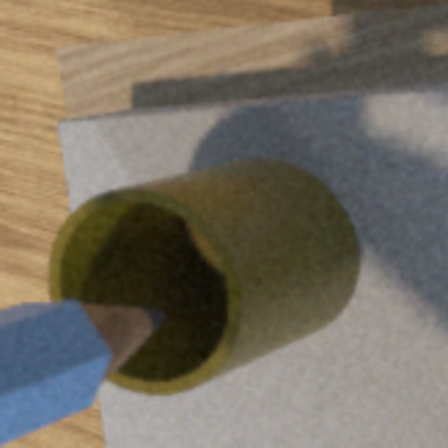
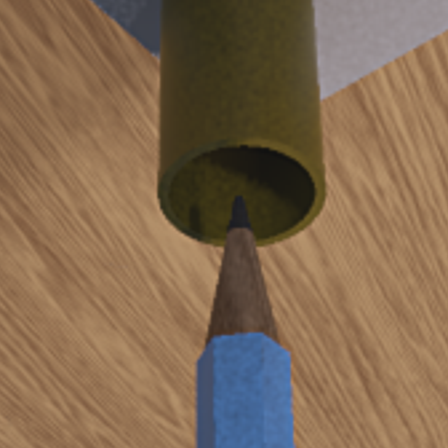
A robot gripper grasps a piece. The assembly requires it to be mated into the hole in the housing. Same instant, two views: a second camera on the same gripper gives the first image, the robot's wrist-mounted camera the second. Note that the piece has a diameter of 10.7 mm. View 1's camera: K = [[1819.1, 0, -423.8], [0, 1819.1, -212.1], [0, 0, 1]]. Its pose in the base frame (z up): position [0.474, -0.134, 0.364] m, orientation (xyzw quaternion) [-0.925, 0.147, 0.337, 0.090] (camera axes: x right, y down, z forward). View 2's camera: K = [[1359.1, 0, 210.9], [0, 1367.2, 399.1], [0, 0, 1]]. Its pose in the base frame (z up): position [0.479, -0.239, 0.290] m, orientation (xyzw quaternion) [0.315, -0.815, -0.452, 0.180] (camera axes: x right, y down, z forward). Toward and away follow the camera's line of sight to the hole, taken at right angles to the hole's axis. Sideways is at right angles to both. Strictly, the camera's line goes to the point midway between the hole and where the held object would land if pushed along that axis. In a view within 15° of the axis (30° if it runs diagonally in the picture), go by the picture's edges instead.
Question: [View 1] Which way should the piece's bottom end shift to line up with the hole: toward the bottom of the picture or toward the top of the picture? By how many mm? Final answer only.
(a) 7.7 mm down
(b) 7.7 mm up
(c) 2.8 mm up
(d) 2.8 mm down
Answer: c
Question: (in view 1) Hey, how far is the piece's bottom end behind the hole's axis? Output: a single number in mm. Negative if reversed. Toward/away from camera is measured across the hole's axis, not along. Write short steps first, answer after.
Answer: View 1: leading end at (159,315), hole at (141,291)
View 2: leading end at (239,198), hole at (241,196)
Let g be the gap along the axis, d the offset away from view 1's camera, and s the offset downward in view 1
s ≈ 2.8 mm
In view 1 it looks -0.8 mm out along the axis: 0.43 g + 0.9 d - 0.01 s = -0.8
In view 2 it looks 0.3 mm out along the axis: 0.76 g + 0.38 d - 0.52 s = 0.3
Solving: g = 3.6 mm, d = -2.6 mm
=> -2.6
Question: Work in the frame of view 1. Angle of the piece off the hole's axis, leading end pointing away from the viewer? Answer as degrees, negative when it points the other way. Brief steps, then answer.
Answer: Leading end at (159,315)
30 mm back along its center line: (23,366)
If it were straight, that would be at (23,366)
The difference has a component of 0.0 px away from the viewer
At about 9.76 px/mm, that's 0.0 / 9.76 = 0.0 mm
Its tail end leans asin(0.0 / 30) = 0° that way
=> 0
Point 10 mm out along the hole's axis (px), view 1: (100,305)
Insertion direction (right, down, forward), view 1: [0.65, 0.07, 0.76]
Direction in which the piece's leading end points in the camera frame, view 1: [0.65, 0.07, 0.76]
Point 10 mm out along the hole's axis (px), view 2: (243,259)
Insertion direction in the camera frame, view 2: [-0.01, -0.85, 0.53]
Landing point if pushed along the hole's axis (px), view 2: (238,176)
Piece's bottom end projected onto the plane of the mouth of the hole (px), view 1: (174,310)
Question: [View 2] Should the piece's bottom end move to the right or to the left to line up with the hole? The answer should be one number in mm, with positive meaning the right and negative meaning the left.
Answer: 0.4
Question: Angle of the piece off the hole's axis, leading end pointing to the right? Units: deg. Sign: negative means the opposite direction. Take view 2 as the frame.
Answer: 0
